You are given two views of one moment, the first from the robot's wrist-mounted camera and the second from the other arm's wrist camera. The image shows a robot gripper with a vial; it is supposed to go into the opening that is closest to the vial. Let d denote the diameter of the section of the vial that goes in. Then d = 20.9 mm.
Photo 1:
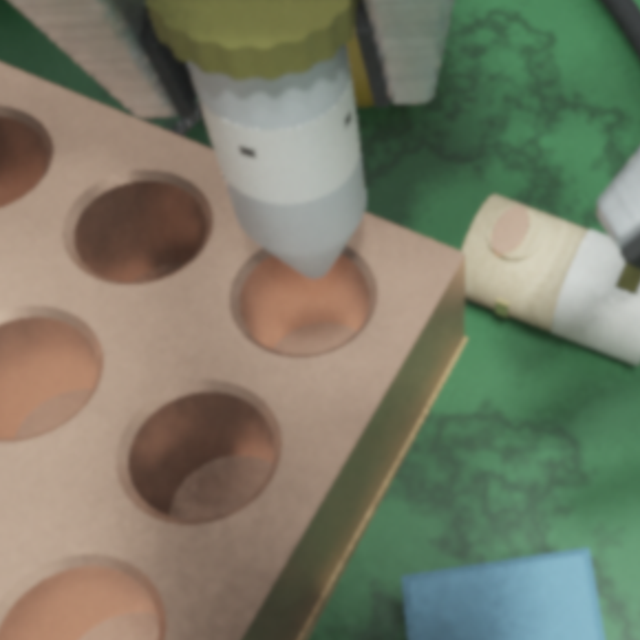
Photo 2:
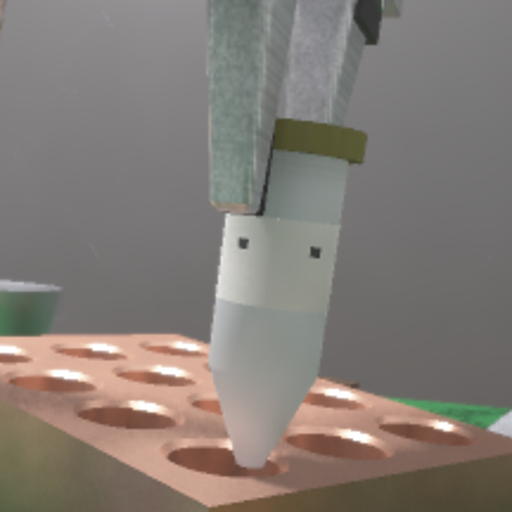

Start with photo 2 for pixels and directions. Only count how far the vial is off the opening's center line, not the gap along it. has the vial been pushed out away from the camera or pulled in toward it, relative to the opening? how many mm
pulled in toward the camera, 3 mm
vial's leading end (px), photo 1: (314, 266)
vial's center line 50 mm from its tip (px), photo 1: (269, 57)
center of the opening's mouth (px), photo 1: (304, 294)
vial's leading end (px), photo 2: (249, 464)
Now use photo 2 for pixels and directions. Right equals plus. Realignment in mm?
-5 mm
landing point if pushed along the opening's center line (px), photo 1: (314, 267)
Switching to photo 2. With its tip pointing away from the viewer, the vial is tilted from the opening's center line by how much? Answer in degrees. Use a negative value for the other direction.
0
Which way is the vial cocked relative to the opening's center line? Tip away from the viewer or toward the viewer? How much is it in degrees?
0°
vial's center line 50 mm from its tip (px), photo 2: (285, 203)
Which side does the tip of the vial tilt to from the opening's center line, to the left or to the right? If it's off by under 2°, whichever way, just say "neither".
neither
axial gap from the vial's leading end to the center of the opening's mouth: 0 mm
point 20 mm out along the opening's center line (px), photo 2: (236, 357)
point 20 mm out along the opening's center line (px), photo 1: (288, 227)
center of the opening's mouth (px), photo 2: (224, 456)
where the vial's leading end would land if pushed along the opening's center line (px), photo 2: (249, 465)
